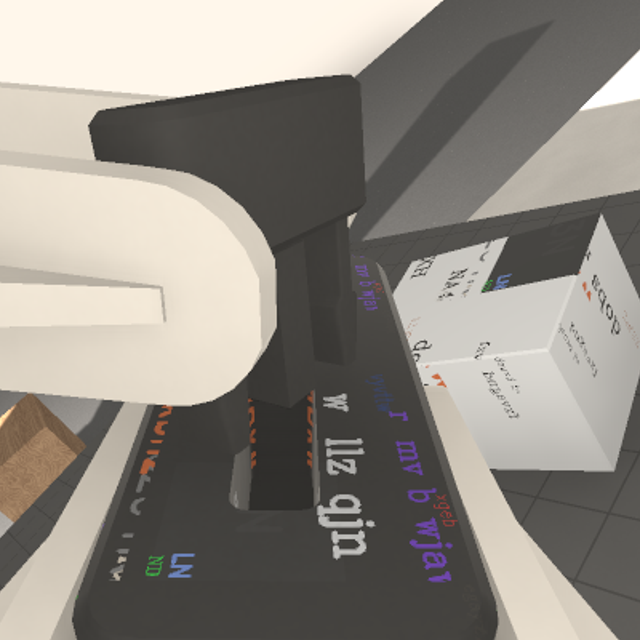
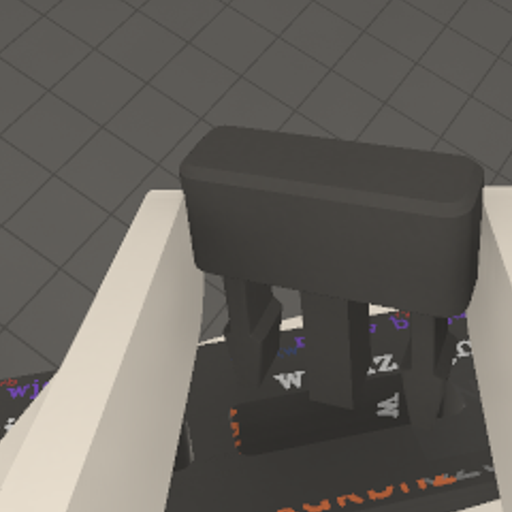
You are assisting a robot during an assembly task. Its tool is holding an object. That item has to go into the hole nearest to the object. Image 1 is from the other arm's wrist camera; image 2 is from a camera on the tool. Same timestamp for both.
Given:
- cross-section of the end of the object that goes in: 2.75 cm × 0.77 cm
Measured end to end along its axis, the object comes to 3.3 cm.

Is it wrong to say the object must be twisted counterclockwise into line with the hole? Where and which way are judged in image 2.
No
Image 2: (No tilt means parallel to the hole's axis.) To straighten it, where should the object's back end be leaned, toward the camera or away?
It should be leaned away from the camera.
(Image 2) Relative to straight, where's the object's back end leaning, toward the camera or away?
It's leaning toward the camera.
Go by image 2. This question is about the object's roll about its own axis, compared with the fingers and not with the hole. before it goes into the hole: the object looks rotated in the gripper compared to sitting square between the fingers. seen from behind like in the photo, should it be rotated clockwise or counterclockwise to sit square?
counterclockwise
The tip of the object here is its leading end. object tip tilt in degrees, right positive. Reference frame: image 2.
2.0
